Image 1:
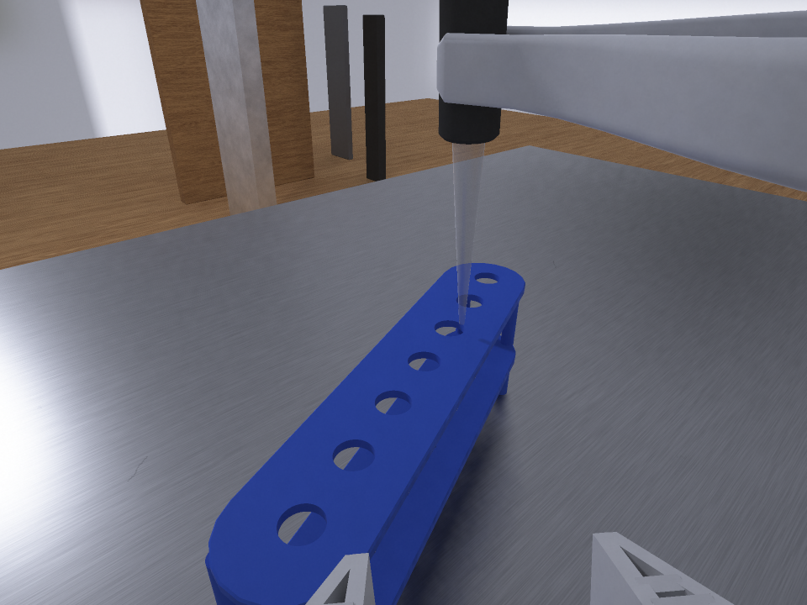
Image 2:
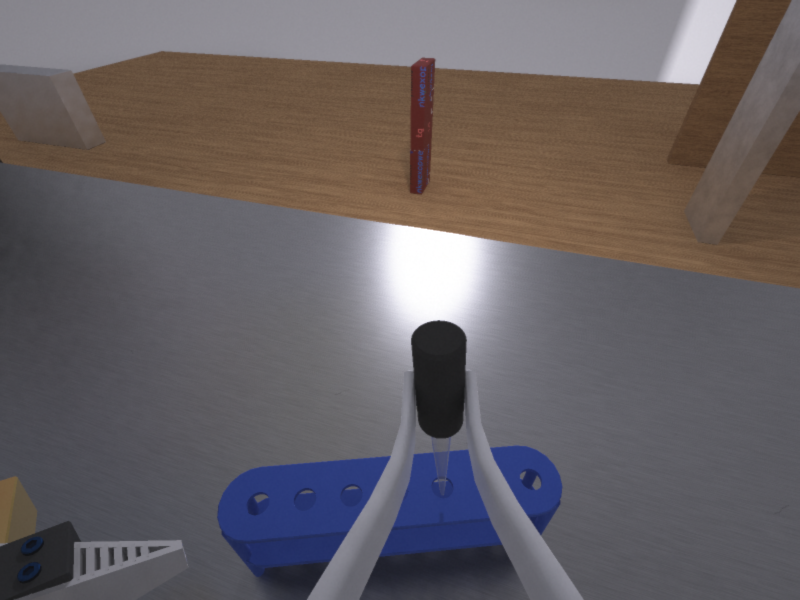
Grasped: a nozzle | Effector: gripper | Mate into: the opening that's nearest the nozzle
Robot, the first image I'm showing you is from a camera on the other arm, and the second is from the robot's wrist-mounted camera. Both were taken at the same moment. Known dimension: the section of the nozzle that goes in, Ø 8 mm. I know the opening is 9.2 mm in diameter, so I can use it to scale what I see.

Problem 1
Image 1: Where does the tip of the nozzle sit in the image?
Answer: [461, 323]

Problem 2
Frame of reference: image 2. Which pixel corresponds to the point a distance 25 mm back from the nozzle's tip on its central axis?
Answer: [441, 463]

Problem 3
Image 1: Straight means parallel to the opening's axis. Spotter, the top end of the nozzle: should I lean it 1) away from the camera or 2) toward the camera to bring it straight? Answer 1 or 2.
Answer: 1

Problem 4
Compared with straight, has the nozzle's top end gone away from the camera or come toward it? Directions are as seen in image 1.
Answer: Toward

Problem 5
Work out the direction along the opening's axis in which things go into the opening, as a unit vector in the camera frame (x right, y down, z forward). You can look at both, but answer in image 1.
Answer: [-0.01, 0.87, 0.48]

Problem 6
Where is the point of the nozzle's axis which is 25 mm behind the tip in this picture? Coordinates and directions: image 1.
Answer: [464, 246]

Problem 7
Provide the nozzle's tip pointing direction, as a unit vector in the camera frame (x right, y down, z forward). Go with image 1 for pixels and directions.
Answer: [0.03, 0.84, 0.54]

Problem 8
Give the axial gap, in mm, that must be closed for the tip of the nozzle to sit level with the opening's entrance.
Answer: 3.3 mm

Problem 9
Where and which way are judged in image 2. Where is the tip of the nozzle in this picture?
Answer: [442, 493]

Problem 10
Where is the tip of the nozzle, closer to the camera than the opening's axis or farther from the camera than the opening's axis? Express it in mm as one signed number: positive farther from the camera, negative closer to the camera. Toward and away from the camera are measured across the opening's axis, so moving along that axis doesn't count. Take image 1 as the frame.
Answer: -2.2

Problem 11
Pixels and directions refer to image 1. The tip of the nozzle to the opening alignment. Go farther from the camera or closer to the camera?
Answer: Farther

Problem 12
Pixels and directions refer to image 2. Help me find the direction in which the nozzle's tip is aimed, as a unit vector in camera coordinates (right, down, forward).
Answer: [0.08, 0.75, 0.65]

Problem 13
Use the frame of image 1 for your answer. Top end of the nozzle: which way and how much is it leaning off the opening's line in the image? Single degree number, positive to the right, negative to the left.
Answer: -1.8°

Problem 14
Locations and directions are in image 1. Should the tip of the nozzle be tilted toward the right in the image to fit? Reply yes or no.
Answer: no

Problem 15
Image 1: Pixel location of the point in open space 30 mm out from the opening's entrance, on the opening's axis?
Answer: [455, 234]

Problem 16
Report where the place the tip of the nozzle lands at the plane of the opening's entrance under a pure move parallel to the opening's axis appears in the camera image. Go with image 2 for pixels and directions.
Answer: [441, 497]

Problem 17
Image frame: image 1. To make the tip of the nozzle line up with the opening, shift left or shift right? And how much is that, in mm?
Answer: 3.5 mm left

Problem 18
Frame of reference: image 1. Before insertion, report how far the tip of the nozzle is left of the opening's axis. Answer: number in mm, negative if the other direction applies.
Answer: -3.5

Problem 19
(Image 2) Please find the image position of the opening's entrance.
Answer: [442, 487]

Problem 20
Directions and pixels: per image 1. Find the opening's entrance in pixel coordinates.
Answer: [449, 328]

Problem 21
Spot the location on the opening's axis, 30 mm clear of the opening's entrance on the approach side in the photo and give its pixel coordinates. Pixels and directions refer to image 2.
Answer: [447, 450]

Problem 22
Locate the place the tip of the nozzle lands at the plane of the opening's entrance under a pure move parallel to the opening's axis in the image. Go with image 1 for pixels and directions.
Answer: [461, 332]
